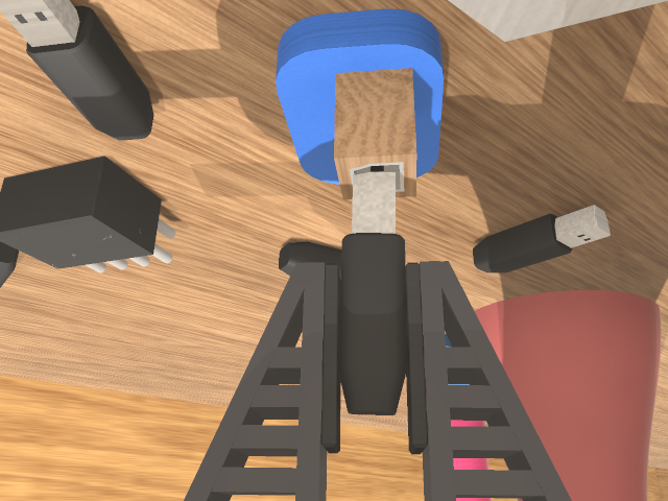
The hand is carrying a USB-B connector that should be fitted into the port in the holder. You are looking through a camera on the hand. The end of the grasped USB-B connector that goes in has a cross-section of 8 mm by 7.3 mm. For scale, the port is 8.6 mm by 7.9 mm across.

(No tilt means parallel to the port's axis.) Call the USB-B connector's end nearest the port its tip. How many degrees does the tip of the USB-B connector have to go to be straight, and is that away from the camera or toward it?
4°, away from the camera

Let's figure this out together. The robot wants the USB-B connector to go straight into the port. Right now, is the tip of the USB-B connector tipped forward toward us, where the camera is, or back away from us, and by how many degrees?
Forward toward us, 4 degrees.

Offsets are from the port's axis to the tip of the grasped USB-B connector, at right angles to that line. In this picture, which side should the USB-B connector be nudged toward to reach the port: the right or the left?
It should be nudged toward the right.

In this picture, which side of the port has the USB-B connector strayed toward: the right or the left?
It has strayed toward the left.
